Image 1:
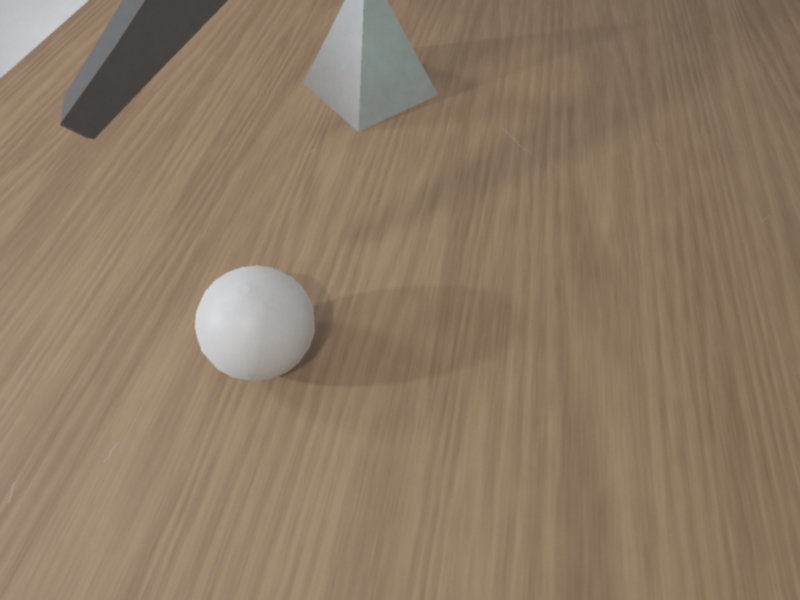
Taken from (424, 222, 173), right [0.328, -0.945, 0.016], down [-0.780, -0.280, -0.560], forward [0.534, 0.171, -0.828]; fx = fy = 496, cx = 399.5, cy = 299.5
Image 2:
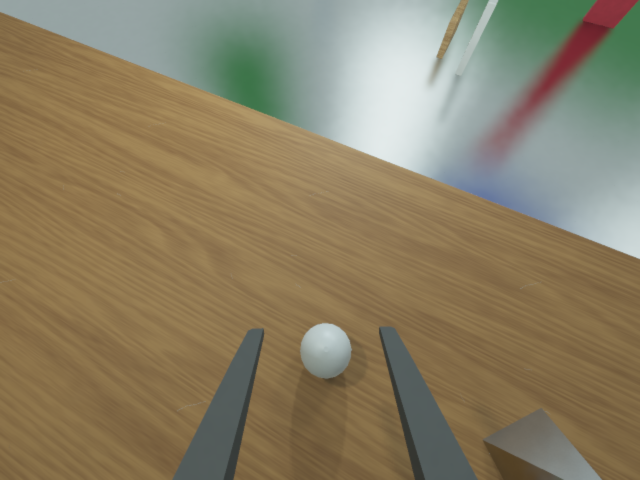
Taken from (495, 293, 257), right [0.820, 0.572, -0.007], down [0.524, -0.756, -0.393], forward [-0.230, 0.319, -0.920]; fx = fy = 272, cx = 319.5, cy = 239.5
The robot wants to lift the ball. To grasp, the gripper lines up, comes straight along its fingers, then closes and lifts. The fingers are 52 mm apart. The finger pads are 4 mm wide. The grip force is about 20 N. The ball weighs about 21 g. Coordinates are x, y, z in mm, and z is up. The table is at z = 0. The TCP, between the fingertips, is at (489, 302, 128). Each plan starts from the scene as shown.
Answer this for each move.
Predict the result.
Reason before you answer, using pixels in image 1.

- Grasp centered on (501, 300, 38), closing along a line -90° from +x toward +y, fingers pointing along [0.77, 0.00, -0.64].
Open fingertips: (182, 259) and (321, 301)
Their height above the table: 38 mm
Way in: clear.
The fingers overlap it by 6 mm from their tips.
They meet a corner or a slope.
That's too steep for friction to hold.
Answer: It slips out of the fingers as they lift.

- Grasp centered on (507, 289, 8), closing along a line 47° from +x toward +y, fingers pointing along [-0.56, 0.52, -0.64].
Open fingertips: (278, 274) and (328, 376)
Their height above the table: 8 mm
Way in: clear.
The fingers overlap it by 7 mm from their tips.
They only catch its edge, so the first finger pushes it aside.
Answer: A finger catches its edge, and pushes it aside.
